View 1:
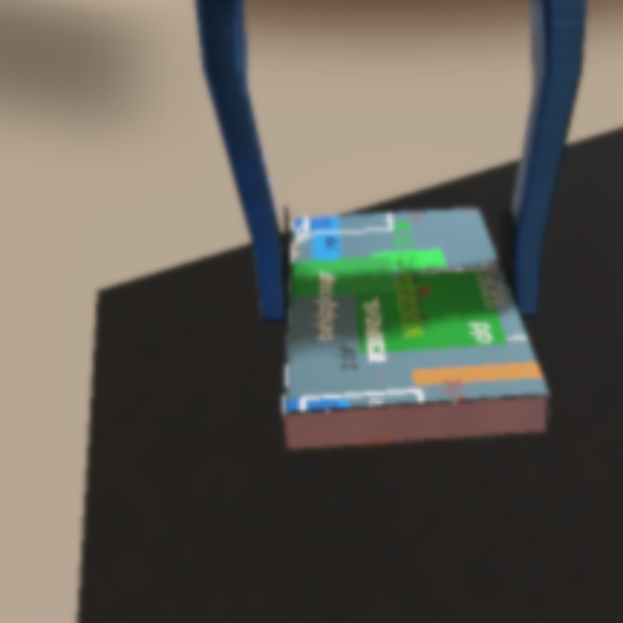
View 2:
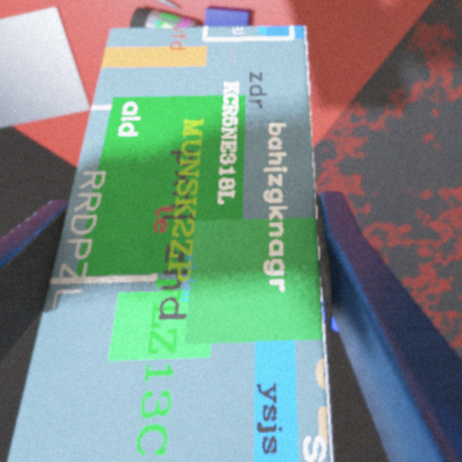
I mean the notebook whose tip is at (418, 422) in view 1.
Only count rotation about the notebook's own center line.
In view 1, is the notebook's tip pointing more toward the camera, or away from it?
toward
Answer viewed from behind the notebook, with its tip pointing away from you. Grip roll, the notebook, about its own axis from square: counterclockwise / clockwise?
clockwise
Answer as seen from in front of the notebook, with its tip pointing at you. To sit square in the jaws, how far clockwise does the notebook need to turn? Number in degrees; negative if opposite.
3
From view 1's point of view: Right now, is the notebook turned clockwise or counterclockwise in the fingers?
counterclockwise
